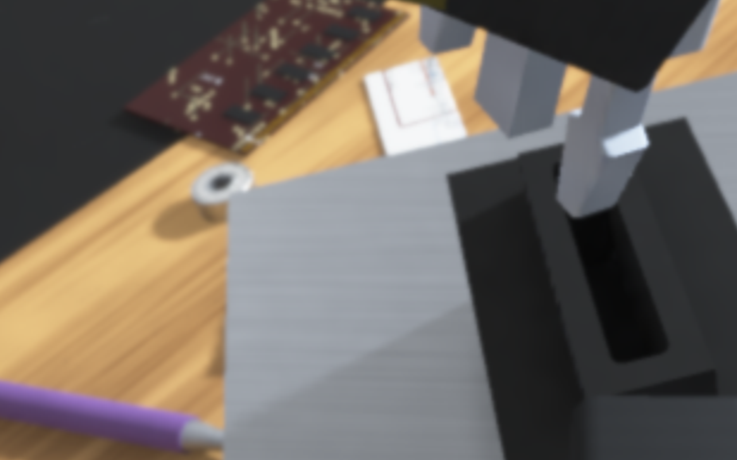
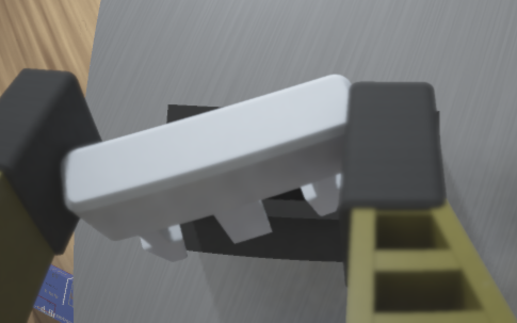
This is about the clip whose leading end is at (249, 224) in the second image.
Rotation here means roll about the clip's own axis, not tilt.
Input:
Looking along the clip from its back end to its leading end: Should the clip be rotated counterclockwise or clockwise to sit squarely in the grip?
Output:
Clockwise
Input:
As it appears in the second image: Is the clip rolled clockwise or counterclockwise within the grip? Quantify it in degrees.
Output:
Counterclockwise, 24°
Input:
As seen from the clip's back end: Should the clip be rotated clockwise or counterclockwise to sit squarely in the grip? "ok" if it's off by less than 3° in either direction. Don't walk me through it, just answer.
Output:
Clockwise
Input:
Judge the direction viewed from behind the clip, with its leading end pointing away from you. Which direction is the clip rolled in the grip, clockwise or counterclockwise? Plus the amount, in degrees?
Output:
Counterclockwise, 24°
